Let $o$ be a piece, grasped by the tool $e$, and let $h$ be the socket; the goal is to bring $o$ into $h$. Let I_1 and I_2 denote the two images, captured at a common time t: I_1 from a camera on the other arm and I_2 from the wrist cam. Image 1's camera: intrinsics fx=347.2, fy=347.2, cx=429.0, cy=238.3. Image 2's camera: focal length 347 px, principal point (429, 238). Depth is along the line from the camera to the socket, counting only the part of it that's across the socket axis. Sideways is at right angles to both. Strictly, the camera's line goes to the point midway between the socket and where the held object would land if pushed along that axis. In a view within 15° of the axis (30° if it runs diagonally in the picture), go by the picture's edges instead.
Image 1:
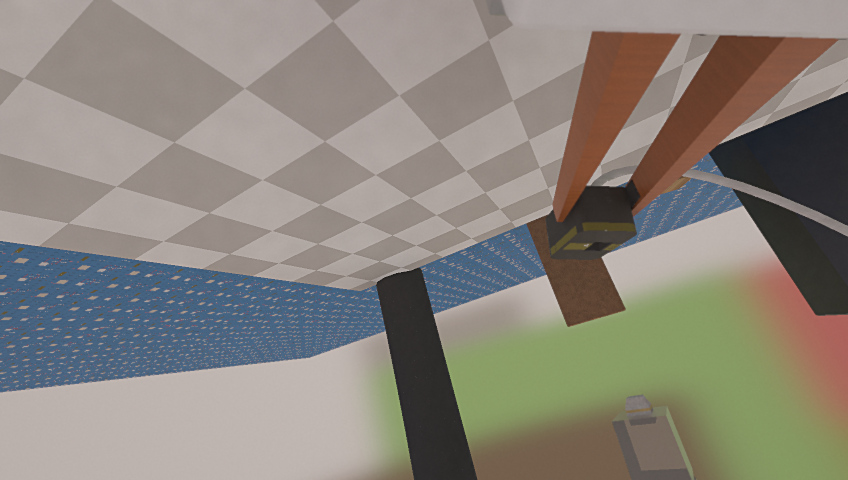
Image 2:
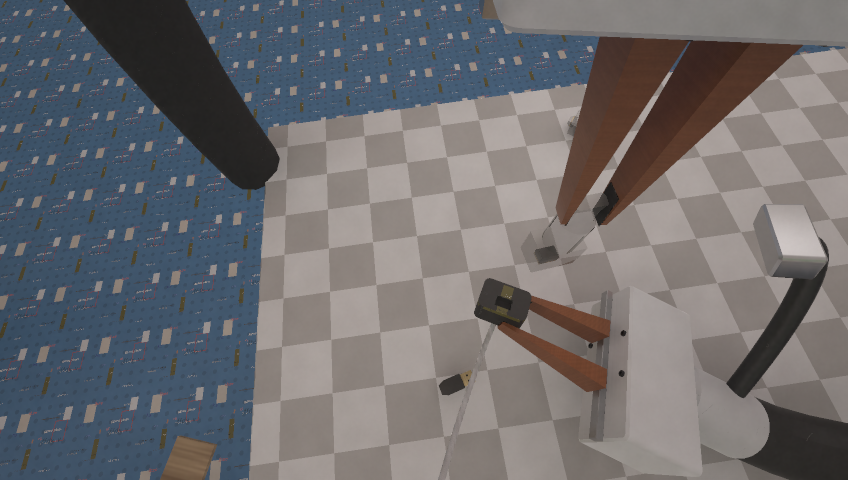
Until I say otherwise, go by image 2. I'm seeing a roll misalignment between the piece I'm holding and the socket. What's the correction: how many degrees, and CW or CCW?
37° CW
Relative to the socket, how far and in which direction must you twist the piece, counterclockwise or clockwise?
Twist it 37° clockwise.
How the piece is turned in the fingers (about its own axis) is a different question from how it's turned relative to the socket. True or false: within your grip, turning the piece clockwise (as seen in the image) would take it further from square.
False
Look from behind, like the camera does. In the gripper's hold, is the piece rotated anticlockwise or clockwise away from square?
It's rotated anticlockwise by 14 degrees.
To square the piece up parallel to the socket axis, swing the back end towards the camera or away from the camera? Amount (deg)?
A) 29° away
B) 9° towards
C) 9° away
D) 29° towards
C
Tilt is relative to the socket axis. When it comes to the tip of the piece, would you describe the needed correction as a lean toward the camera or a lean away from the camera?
Toward
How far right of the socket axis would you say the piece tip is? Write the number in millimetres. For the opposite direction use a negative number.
+9.4
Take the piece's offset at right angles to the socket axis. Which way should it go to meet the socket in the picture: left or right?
Left
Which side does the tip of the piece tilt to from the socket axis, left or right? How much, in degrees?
5° left
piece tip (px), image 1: (634, 396)
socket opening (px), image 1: (597, 247)
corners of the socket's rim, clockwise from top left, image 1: (583, 251), (595, 242), (613, 242), (599, 251)
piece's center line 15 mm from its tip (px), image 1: (651, 440)
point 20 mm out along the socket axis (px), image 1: (605, 287)
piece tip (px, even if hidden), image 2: (542, 258)
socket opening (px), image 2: (503, 302)
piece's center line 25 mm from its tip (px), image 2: (557, 241)
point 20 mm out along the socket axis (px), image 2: (509, 290)
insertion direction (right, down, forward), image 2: [-0.05, 0.60, 0.80]
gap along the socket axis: 65.3 mm
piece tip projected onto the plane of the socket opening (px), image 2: (516, 304)
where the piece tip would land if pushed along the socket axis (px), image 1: (603, 239)
